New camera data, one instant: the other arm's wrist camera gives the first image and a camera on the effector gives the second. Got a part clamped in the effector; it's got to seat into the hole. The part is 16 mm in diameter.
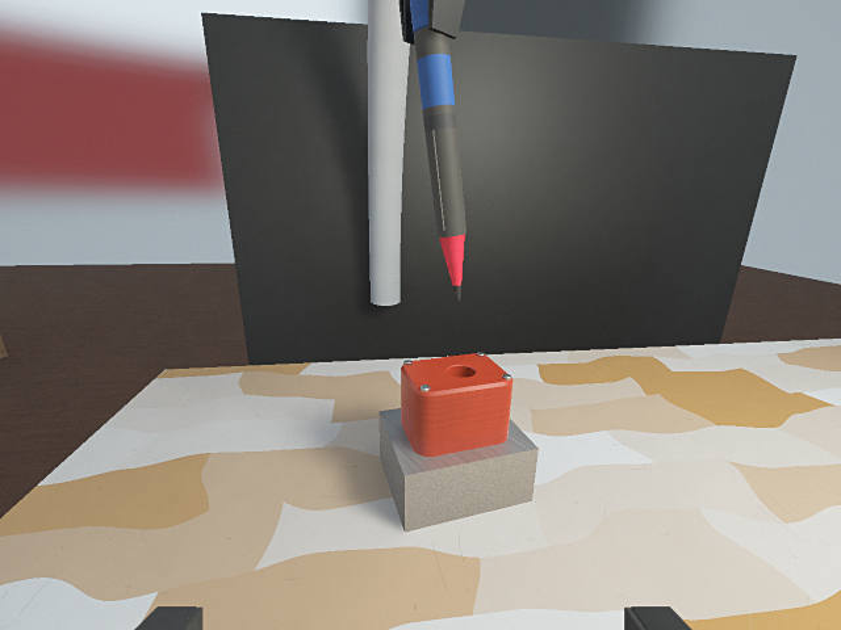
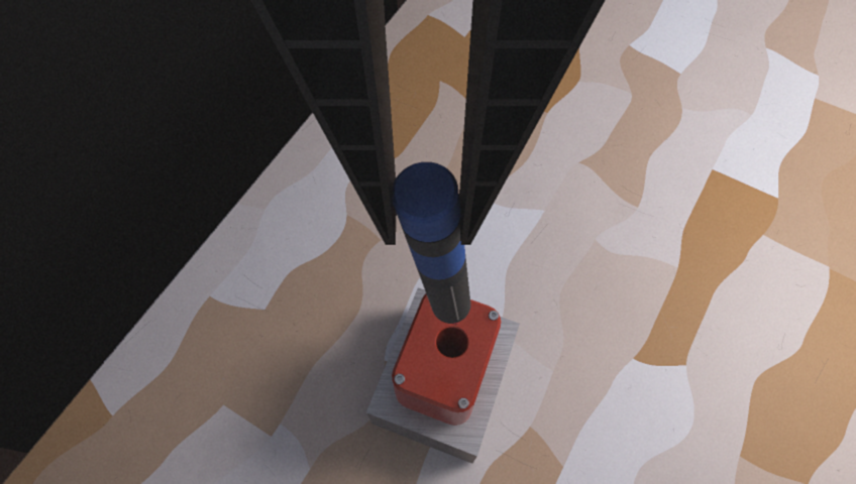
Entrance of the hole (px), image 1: (461, 370)
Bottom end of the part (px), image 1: (458, 300)
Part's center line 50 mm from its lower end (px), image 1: (449, 209)
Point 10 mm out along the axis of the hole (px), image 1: (462, 355)
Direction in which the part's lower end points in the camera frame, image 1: [0.13, 0.95, 0.30]
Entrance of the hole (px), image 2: (451, 341)
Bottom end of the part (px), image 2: (455, 323)
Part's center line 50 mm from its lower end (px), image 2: (449, 295)
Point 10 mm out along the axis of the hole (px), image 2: (452, 336)
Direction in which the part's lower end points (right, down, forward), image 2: [0.09, 0.35, 0.93]
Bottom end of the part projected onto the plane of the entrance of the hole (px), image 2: (452, 350)
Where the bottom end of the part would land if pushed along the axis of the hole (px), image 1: (455, 373)
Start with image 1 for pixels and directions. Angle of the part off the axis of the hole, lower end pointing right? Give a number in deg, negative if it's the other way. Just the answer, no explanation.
8.1
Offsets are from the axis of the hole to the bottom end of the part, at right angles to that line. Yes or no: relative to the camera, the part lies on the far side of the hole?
No
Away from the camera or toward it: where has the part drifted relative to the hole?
Toward it
